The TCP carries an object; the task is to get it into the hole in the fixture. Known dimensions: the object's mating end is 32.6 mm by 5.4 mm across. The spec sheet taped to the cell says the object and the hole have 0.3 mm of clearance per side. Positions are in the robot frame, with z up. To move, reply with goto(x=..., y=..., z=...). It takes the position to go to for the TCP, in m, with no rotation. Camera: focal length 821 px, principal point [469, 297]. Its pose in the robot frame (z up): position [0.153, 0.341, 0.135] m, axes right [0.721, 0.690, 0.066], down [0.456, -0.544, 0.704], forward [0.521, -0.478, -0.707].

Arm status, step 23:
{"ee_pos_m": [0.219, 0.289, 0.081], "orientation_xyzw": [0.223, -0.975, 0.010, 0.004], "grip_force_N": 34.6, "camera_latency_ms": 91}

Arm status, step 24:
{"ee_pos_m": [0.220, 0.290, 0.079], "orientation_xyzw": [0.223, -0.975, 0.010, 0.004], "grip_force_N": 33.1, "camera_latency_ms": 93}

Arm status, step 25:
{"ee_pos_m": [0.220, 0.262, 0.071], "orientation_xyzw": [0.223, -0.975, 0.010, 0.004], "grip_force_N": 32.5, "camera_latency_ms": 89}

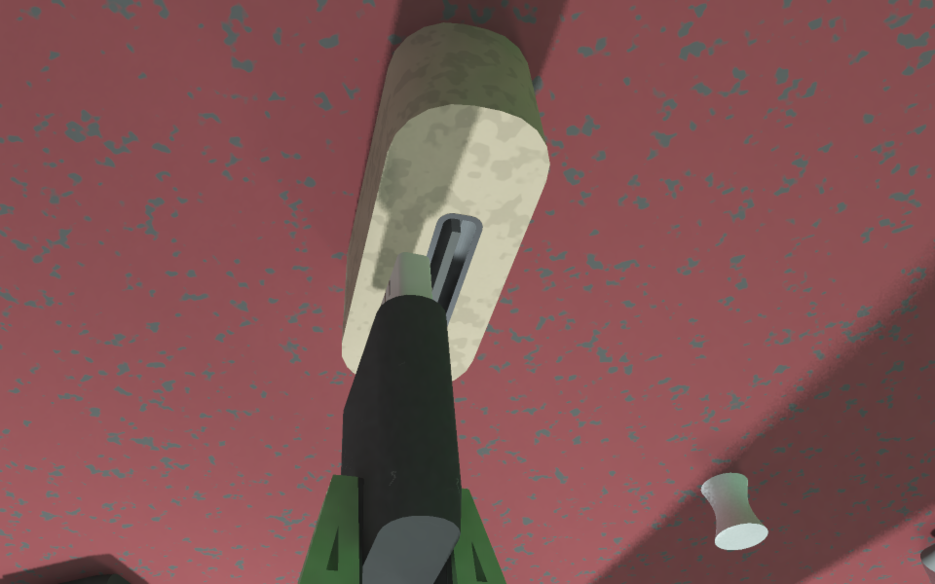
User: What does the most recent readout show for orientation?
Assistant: [0.223, -0.975, 0.010, 0.004]

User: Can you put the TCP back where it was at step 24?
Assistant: goto(x=0.220, y=0.290, z=0.079)
